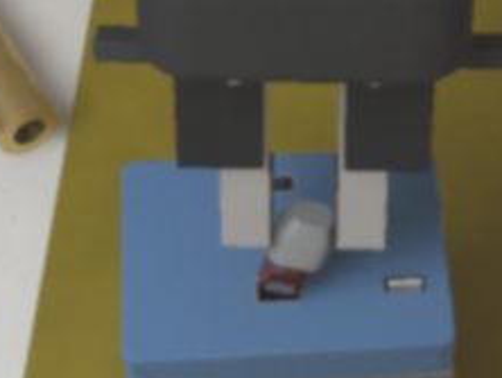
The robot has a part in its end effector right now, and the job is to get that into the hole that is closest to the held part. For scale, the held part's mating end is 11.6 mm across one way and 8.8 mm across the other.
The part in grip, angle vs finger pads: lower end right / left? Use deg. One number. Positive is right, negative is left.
-18
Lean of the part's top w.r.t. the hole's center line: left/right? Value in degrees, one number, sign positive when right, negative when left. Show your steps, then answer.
Lower end at [278, 283]
30 mm back along its center line: [311, 218]
If it were straight, that would be at [276, 230]
The difference has a component of 35.1 px right
At about 3.7 px/mm, that's 35.1 / 3.7 = 9.5 mm
Its top leans asin(9.5 / 30) = 18° that way, so its lower end points left
So: 18
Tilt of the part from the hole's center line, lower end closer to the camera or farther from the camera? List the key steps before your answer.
Lower end at [278, 283]
30 mm back along its center line: [311, 218]
If it were straight, that would be at [276, 230]
The difference has a component of 14.5 px farther from the camera
At about 3.19 px/mm, that's 14.5 / 3.19 = 4.5 mm
Its top leans asin(4.5 / 30) = 9° that way, so its lower end points closer to the camera
So: closer
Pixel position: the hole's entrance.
[278, 290]
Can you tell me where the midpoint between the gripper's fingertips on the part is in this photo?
[303, 238]
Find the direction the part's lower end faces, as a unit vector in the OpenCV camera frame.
[-0.34, 0.62, 0.71]
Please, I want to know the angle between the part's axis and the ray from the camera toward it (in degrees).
41 deg
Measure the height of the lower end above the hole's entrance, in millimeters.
4.7 mm
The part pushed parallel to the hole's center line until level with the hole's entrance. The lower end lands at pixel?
[278, 291]
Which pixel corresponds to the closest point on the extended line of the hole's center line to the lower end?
[278, 282]
